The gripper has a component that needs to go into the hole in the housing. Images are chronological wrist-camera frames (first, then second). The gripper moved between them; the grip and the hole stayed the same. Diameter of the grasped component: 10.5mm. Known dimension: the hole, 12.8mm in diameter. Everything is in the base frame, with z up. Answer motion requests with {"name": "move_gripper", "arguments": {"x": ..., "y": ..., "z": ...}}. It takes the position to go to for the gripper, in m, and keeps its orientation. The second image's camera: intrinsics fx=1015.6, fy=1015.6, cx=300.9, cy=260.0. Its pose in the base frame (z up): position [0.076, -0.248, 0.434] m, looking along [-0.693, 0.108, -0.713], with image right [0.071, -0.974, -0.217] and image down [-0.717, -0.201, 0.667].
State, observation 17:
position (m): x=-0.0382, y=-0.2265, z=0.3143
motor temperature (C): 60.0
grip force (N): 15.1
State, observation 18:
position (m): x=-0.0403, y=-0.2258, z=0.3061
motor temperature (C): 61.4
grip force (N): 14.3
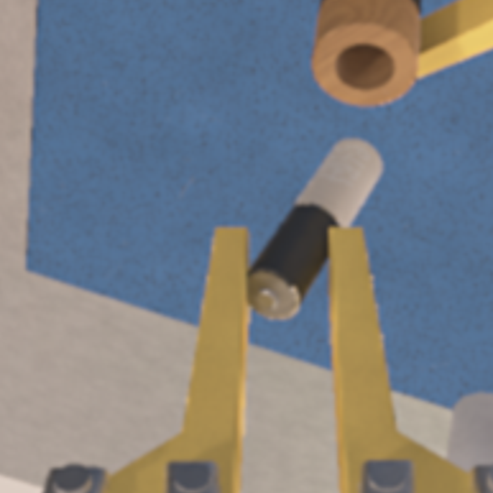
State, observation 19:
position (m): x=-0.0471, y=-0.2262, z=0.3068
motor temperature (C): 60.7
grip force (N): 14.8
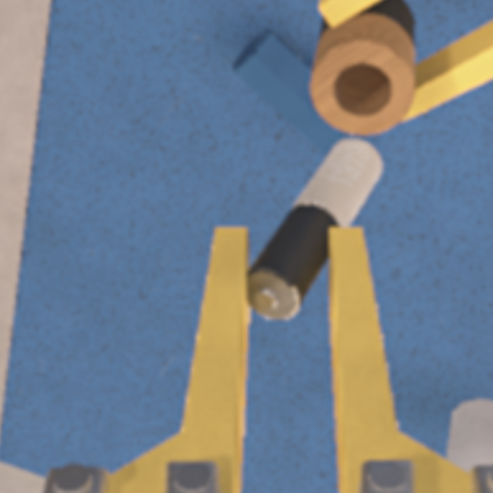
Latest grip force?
14.8 N
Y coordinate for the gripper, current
-0.2262 m
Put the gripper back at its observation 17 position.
{"name": "move_gripper", "arguments": {"x": -0.0382, "y": -0.2265, "z": 0.3143}}
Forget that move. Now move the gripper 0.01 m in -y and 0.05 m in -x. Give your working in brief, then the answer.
Now at x=-0.0471, y=-0.2262, z=0.3068
Move by x=-0.0500, y=-0.0100, z=0.0000
x: -0.0471 - 0.0500 = -0.0971
y: -0.2262 - 0.0100 = -0.2362
z: 0.3068 + 0.0000 = 0.3068
Answer: {"name": "move_gripper", "arguments": {"x": -0.0971, "y": -0.2362, "z": 0.3068}}
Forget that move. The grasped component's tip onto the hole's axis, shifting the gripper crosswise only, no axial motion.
{"name": "move_gripper", "arguments": {"x": -0.0450, "y": -0.2260, "z": 0.3066}}
